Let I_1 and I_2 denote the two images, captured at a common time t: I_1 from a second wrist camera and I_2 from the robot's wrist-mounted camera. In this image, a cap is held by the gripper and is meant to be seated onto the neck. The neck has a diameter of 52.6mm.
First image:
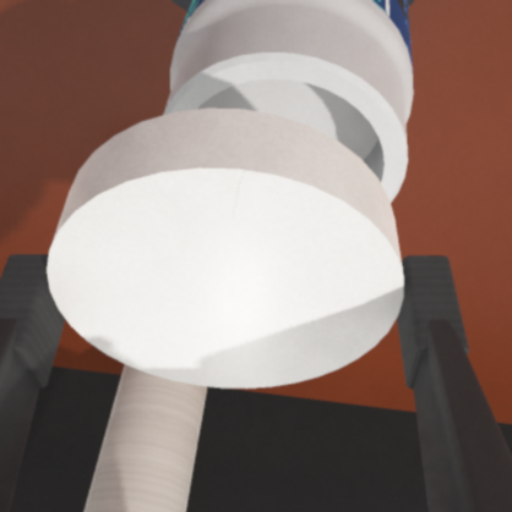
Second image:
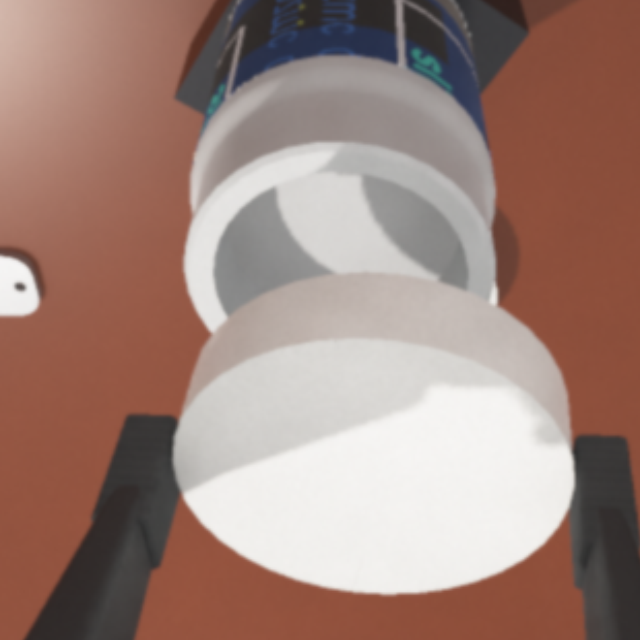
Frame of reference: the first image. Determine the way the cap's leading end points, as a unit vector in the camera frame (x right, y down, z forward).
[0.00, -0.78, 0.63]
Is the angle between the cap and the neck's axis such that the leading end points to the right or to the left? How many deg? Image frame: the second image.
right, 5°
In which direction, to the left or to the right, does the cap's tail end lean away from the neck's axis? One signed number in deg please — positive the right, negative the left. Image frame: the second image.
-5
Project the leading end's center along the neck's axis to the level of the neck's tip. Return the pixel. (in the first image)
[250, 146]
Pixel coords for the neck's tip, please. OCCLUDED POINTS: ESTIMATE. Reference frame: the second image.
[341, 281]
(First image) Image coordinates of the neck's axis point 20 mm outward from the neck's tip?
[272, 238]
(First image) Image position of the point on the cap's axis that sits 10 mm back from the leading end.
[229, 287]
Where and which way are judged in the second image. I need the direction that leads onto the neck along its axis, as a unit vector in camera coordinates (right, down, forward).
[-0.04, -0.66, 0.75]
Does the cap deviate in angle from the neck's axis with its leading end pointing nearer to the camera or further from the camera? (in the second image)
nearer
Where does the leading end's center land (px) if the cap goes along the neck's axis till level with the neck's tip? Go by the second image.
[379, 305]
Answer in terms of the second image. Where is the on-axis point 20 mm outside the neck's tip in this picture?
[339, 361]
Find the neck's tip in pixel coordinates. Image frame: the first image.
[281, 167]
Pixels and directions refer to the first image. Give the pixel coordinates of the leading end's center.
[233, 244]
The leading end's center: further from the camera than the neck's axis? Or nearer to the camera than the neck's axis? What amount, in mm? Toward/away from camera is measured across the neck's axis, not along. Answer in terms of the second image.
further, 5 mm
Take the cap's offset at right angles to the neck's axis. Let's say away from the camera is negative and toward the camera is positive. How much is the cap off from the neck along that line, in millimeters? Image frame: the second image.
-5 mm
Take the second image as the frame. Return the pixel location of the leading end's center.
[380, 414]
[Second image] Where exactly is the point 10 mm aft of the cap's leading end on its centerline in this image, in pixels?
[375, 465]
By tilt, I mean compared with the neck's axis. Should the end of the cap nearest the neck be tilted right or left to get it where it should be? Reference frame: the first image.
right
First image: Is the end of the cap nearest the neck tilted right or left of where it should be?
left
